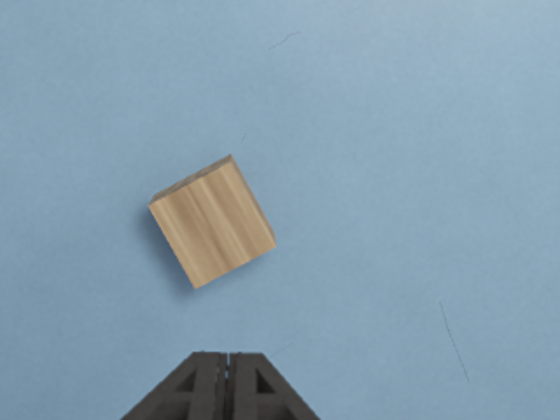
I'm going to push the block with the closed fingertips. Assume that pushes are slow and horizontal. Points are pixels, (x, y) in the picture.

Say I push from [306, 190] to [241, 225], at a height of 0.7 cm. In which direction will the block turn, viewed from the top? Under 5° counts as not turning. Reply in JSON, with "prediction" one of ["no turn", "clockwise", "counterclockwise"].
{"prediction": "clockwise"}
